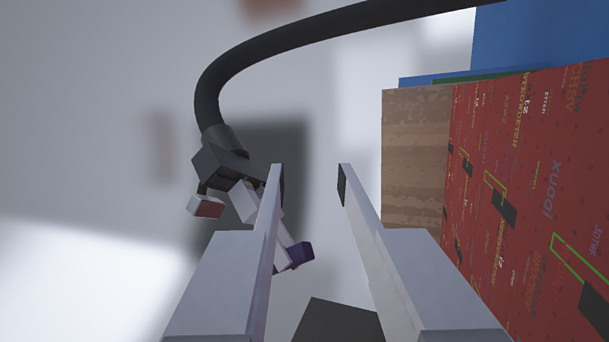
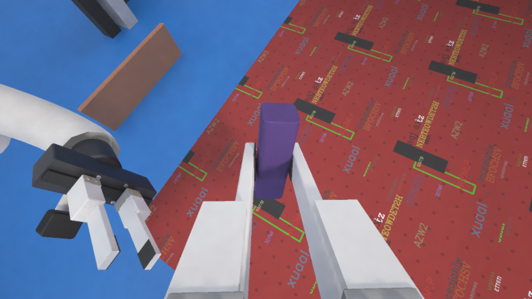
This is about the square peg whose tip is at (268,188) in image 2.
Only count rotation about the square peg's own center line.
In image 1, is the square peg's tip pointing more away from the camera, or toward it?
Toward
